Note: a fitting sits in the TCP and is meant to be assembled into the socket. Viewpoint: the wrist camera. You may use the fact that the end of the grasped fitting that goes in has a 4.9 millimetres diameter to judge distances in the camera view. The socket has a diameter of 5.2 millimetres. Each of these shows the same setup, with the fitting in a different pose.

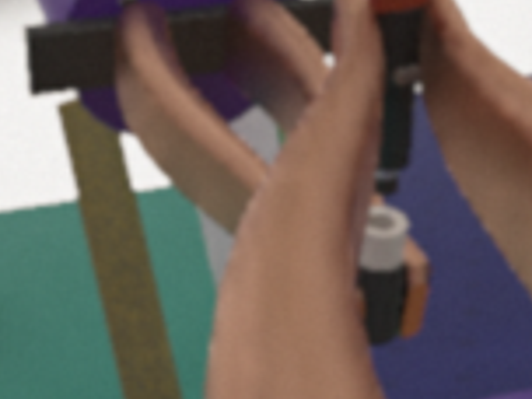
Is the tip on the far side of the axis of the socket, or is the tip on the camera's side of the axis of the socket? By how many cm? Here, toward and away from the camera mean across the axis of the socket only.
far side, 0.01 cm
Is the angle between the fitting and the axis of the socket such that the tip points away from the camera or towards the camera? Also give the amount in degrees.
towards, 0.1°
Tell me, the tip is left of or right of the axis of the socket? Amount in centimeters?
0.00 cm
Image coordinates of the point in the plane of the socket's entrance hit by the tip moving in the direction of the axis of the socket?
(381, 220)

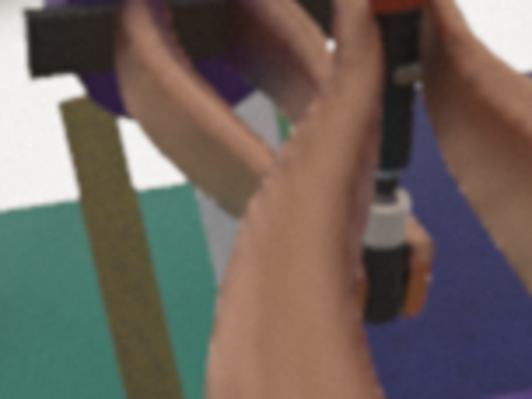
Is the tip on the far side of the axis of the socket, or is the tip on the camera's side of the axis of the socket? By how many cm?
0.00 cm
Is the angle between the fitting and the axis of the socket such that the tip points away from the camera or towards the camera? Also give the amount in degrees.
0.0°
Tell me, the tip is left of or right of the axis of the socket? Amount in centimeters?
0.00 cm
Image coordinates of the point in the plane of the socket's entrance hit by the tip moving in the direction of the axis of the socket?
(383, 198)

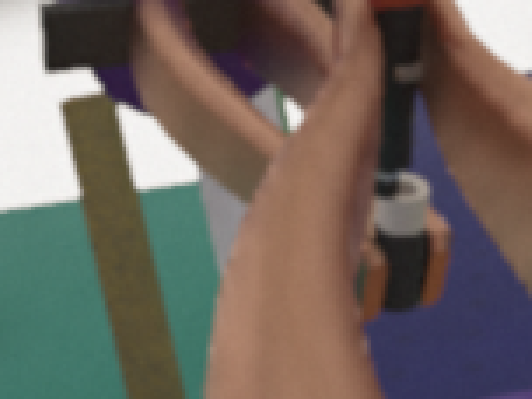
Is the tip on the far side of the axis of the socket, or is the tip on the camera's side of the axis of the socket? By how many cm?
camera's side, 0.42 cm
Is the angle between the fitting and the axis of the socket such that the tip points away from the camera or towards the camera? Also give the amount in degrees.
towards, 3.1°
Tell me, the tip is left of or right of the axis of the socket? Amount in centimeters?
left, 0.29 cm
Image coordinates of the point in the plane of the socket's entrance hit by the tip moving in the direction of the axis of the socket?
(384, 198)

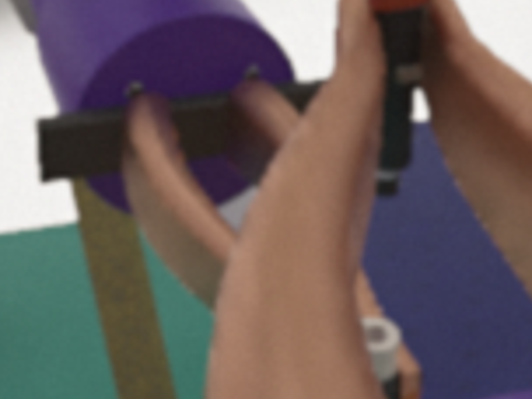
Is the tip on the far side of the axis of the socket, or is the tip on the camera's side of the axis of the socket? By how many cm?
camera's side, 0.14 cm
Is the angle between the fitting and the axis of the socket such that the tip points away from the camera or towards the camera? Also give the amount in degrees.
0.0°
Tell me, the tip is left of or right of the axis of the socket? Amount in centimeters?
left, 0.01 cm
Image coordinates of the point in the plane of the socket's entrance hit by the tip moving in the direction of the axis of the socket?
(374, 339)

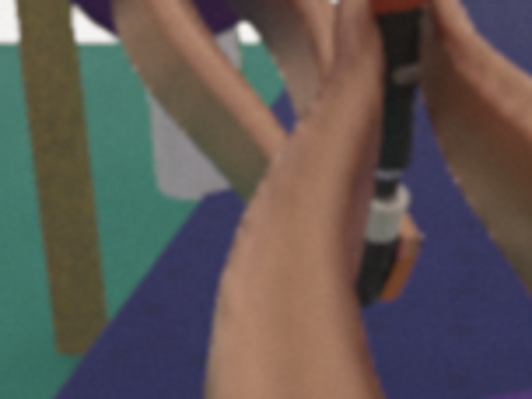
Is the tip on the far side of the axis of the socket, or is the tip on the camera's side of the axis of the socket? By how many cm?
camera's side, 0.01 cm
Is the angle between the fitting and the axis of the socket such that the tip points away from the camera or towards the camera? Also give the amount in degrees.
towards, 5.3°
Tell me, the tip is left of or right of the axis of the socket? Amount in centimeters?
0.00 cm
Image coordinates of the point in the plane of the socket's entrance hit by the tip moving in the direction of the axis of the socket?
(382, 193)

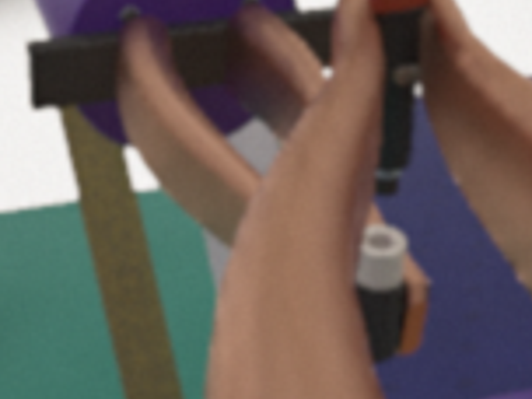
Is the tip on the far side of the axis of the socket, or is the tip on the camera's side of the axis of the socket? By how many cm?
0.00 cm
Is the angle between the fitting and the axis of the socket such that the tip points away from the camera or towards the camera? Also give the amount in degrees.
0.0°
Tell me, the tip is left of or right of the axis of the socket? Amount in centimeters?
0.00 cm
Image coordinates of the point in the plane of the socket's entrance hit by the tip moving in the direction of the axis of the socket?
(380, 240)
